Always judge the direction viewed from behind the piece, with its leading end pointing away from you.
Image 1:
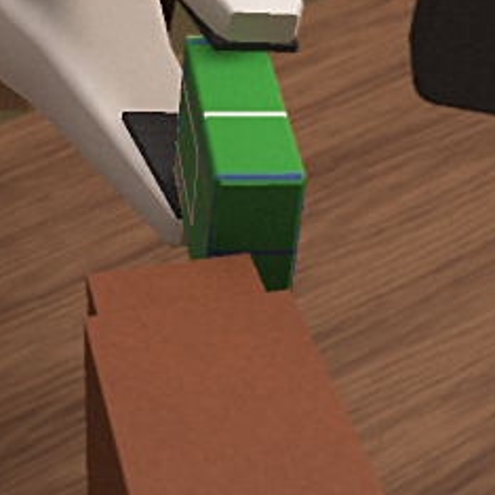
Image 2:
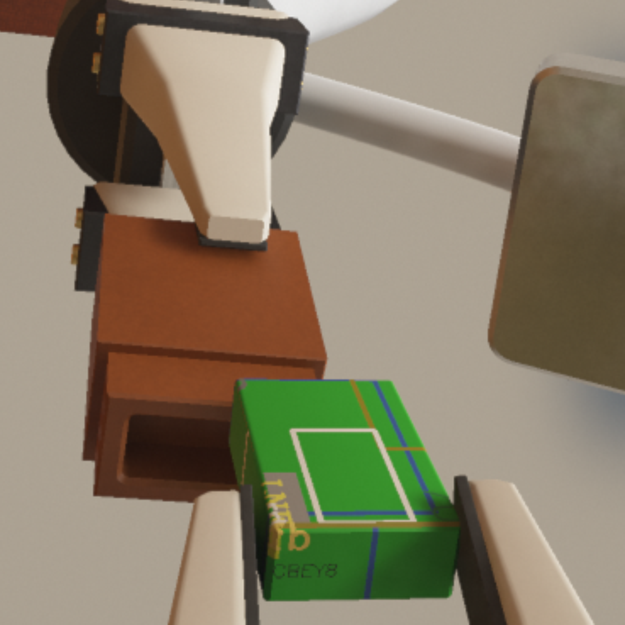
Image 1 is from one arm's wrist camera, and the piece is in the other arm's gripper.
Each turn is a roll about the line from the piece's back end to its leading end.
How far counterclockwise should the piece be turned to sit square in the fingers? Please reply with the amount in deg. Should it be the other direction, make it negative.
8
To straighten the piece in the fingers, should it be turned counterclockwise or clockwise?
Counterclockwise
